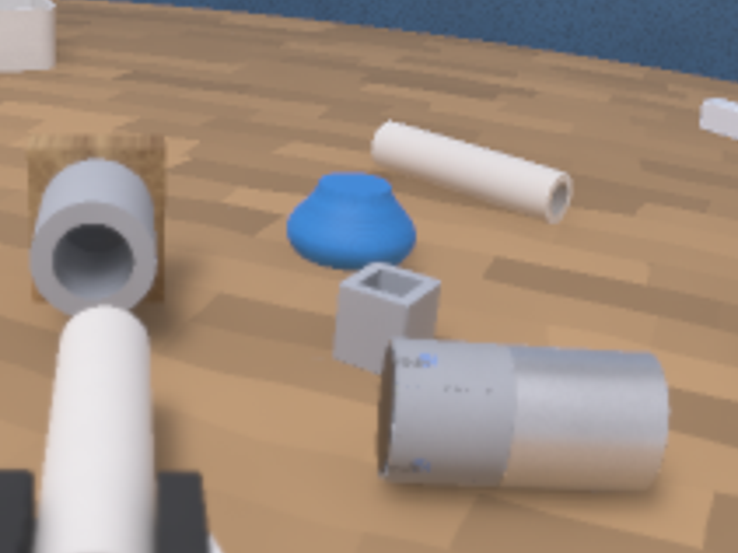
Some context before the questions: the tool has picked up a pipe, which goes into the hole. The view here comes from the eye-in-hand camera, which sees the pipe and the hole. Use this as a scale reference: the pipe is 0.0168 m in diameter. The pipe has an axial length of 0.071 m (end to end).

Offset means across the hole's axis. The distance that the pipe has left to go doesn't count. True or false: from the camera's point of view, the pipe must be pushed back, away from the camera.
False
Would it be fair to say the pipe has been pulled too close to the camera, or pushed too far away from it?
pushed
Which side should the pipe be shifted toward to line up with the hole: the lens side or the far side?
the lens side
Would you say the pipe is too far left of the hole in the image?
No
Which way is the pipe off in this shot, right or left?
It's off to the right.
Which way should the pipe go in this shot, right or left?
It should go left.
